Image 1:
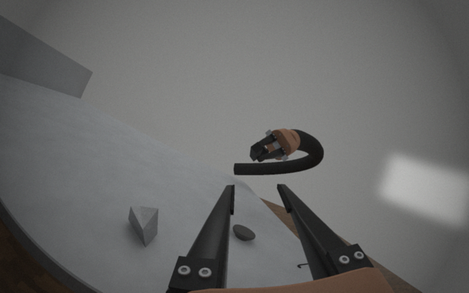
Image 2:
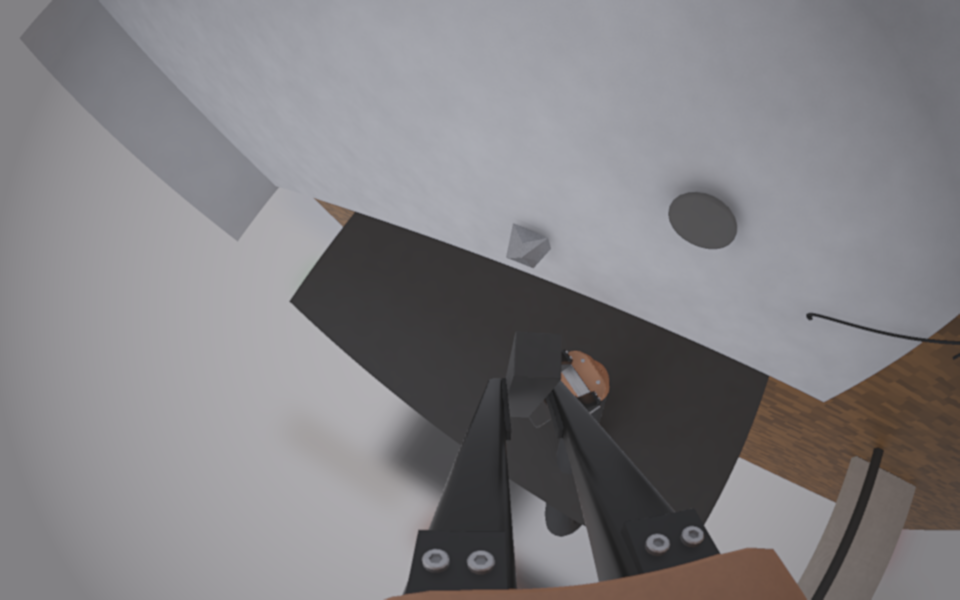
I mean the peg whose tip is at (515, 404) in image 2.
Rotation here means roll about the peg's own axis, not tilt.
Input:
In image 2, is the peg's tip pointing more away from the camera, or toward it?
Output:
Away

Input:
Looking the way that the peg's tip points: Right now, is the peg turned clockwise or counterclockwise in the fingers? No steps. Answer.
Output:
Clockwise

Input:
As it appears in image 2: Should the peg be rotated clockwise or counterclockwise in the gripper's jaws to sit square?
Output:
Counterclockwise

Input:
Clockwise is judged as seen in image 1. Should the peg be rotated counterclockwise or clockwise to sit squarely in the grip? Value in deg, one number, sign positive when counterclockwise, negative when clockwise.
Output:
-4

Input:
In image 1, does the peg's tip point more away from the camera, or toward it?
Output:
Toward
